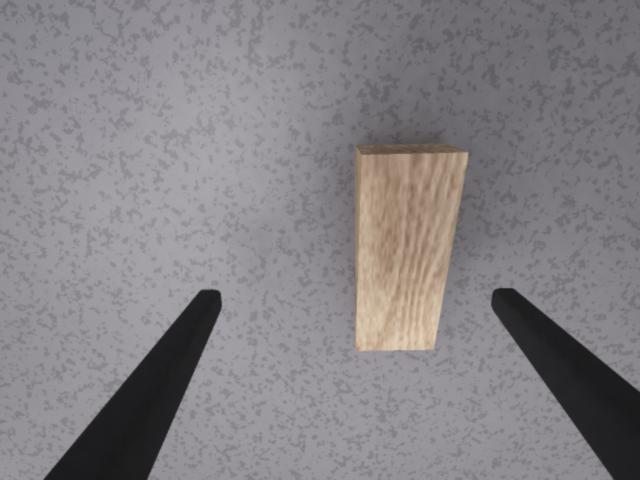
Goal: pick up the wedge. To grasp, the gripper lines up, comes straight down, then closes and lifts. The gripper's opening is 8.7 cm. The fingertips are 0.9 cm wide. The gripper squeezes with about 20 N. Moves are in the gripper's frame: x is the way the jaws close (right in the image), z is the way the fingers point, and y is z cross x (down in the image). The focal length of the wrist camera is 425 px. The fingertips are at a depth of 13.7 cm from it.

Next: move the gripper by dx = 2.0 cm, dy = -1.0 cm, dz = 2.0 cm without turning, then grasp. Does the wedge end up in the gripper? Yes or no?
Yes

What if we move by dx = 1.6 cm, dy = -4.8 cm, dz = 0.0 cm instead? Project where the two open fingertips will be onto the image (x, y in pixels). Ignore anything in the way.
(263, 148) and (569, 145)
